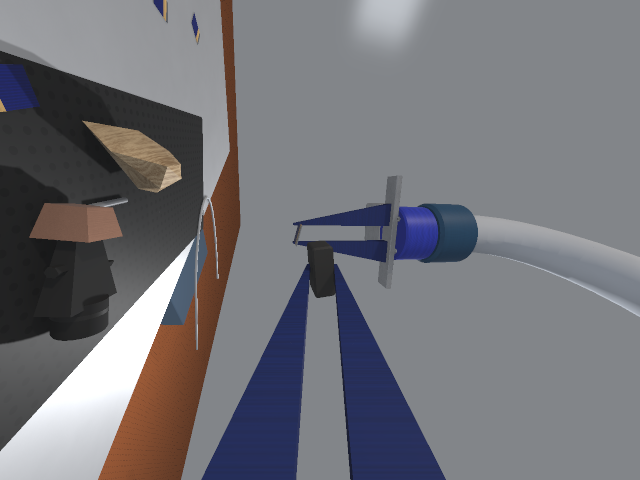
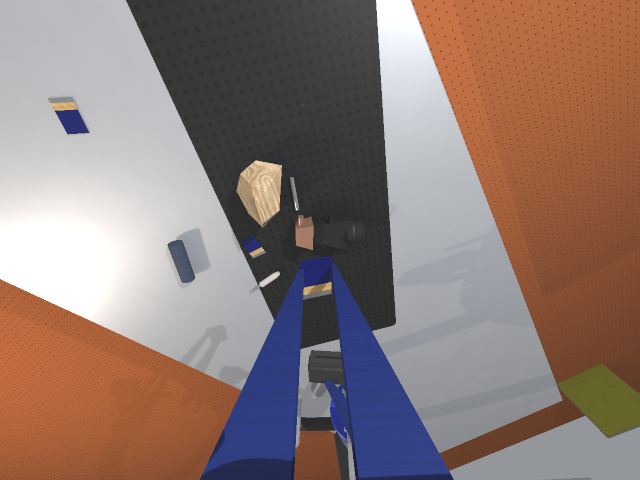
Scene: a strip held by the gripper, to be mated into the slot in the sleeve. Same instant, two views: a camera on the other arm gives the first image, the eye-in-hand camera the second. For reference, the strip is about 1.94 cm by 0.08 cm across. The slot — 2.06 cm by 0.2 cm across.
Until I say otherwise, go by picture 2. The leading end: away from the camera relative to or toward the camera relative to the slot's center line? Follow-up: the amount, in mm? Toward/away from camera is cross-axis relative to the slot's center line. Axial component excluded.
away, 5 mm
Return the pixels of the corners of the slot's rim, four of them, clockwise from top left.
x=315, y=355, x=342, y=356, x=342, y=359, x=315, y=357
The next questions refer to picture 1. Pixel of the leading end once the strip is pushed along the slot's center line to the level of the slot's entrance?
x=309, y=251
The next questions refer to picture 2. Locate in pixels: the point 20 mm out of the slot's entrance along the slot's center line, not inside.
x=328, y=339
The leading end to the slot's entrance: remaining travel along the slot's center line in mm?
56 mm
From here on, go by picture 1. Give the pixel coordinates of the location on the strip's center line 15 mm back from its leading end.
x=297, y=233
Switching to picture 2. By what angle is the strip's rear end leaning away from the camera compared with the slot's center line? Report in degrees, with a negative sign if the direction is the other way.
-2
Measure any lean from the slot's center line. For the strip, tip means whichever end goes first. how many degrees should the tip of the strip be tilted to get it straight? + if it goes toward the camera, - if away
+2°
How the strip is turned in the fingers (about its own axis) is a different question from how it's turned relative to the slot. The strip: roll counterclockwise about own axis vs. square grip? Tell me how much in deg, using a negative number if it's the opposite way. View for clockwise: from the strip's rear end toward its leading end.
+14
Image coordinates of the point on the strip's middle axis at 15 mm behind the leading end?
x=316, y=278
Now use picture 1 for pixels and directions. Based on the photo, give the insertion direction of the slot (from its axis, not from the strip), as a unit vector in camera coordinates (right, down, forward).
[0.21, 0.20, -0.96]
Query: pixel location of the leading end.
x=299, y=236
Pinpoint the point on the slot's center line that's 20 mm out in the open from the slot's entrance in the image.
x=311, y=254
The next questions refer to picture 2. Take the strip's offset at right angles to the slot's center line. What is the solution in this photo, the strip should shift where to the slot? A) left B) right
B
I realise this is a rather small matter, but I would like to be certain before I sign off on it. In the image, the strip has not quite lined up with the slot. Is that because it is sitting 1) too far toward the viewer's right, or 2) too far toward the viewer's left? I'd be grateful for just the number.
2
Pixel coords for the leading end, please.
x=317, y=296
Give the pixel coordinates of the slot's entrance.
x=329, y=357
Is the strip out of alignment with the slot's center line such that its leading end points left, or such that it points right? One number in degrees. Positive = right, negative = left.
0
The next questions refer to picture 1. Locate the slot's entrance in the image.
x=316, y=261
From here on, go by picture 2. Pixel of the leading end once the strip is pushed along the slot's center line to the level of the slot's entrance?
x=319, y=351
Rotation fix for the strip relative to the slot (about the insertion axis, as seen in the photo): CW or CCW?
CW
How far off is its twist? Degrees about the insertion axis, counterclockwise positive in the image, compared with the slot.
+20
